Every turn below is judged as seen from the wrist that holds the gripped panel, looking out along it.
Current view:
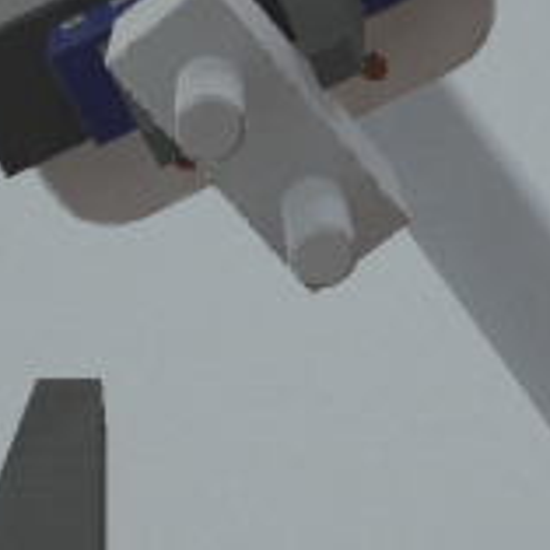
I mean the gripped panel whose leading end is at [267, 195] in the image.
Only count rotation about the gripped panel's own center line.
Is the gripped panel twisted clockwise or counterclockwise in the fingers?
clockwise

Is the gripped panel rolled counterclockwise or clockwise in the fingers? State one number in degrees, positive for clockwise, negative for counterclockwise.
14
